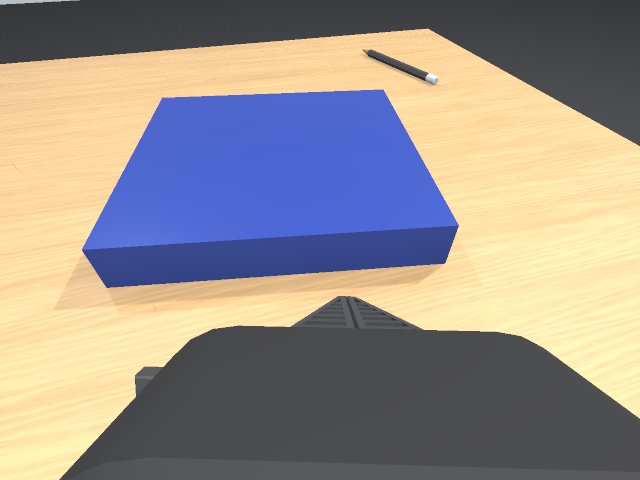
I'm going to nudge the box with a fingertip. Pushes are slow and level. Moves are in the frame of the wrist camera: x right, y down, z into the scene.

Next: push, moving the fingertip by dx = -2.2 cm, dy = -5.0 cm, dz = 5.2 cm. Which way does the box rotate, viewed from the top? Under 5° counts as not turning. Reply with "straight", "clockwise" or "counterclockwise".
straight

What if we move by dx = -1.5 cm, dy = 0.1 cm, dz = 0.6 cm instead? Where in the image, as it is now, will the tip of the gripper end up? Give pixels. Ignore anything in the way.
[315, 307]
